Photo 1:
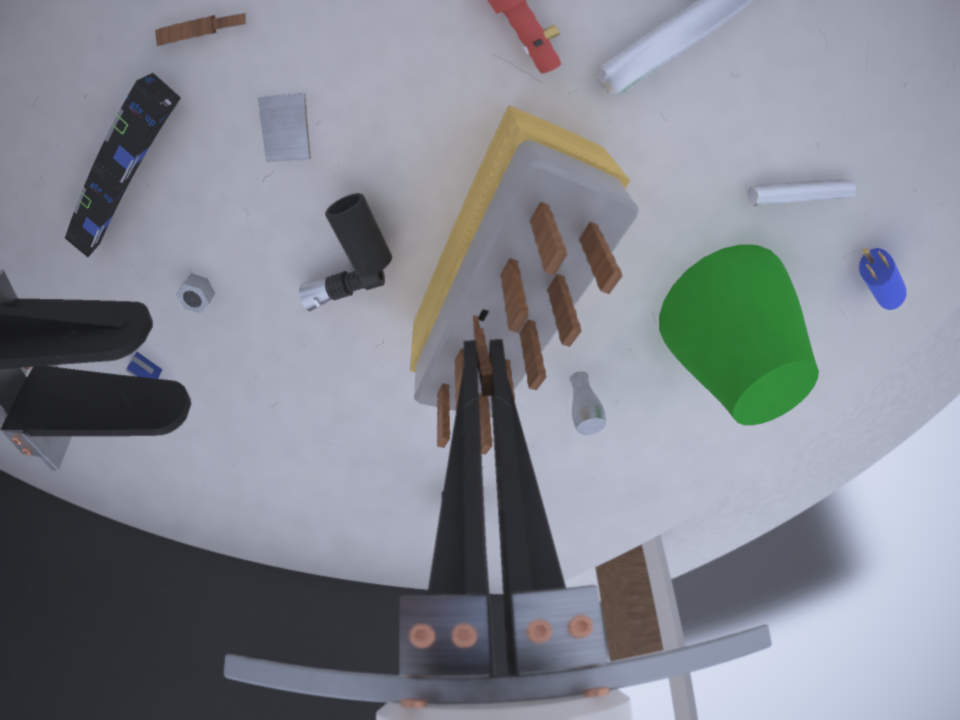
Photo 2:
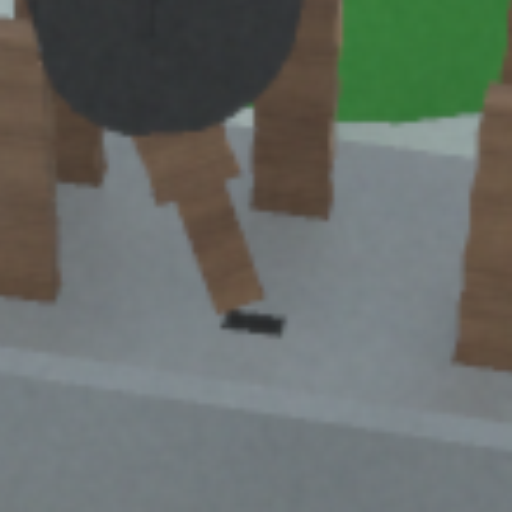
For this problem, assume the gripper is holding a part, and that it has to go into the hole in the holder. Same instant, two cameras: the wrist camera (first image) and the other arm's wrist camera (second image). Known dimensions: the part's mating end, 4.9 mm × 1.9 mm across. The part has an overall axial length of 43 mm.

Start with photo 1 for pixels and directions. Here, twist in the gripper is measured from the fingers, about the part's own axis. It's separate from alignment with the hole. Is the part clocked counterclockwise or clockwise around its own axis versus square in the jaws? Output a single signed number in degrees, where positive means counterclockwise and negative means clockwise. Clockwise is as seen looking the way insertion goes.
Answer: 1
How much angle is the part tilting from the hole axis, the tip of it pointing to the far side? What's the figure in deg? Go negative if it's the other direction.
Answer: 17
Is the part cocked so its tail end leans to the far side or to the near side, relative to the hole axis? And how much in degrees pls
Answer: 17 degrees to the near side
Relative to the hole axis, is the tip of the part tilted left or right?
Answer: Left
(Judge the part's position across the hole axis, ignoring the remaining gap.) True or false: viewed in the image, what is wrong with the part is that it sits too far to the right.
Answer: False
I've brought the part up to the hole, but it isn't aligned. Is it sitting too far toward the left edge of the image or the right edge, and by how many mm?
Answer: The left edge, 3.1 mm
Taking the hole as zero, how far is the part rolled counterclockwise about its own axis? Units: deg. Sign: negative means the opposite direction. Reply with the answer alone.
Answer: 23
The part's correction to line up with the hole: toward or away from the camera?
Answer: Away
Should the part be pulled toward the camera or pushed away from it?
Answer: pushed
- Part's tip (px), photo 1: (475, 321)
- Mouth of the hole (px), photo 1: (483, 315)
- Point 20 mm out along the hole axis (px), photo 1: (486, 352)
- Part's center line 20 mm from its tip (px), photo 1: (480, 346)
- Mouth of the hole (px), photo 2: (253, 323)
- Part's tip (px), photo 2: (239, 301)
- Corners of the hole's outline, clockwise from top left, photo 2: (228, 310), (284, 318), (279, 335), (223, 327)
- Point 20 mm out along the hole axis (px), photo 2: (259, 149)
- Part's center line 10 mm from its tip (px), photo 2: (209, 219)
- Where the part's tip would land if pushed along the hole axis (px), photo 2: (238, 346)
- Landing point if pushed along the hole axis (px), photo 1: (474, 311)
